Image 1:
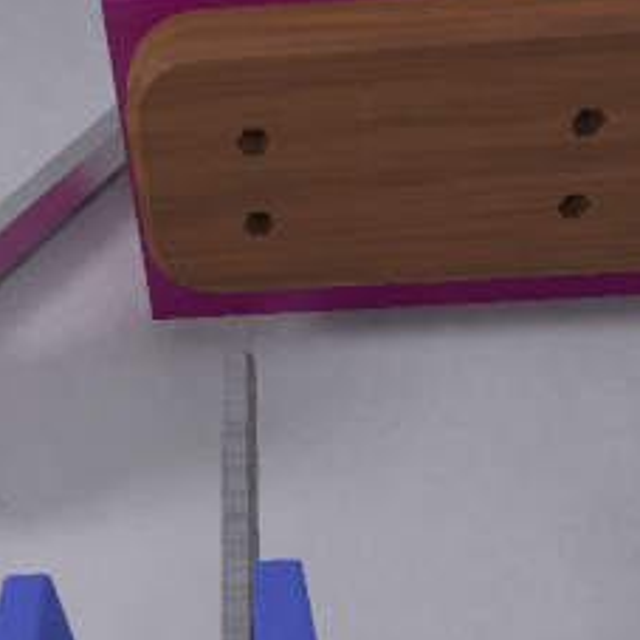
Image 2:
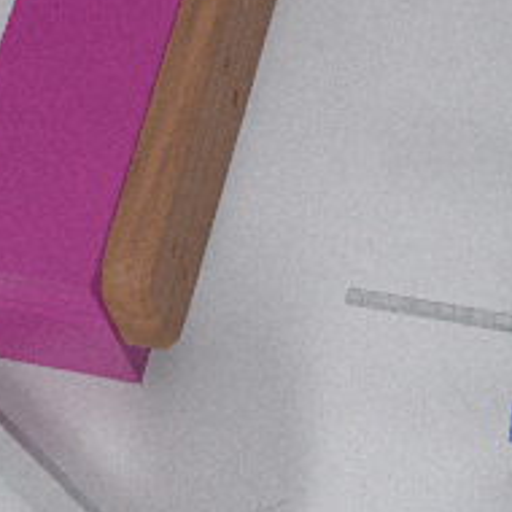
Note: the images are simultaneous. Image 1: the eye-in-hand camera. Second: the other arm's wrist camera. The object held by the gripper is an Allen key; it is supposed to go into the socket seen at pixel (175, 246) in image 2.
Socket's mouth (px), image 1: (253, 144)
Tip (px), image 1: (238, 359)
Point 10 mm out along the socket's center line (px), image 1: (254, 195)
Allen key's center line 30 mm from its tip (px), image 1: (240, 591)
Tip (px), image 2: (347, 295)
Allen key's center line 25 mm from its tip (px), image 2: (483, 319)
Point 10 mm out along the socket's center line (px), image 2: (228, 255)
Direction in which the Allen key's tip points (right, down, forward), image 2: [-0.98, -0.17, 0.08]
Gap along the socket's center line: 32.4 mm
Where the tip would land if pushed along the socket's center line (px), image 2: (176, 264)
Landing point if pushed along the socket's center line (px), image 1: (240, 174)
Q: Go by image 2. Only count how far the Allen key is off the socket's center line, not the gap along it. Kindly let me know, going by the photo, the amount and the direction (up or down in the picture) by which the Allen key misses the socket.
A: Down, 3.3 mm
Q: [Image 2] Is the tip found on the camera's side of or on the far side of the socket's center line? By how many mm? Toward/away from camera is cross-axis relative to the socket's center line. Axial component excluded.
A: Far side, 2.9 mm
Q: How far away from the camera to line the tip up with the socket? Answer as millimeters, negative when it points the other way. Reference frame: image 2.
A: -2.9
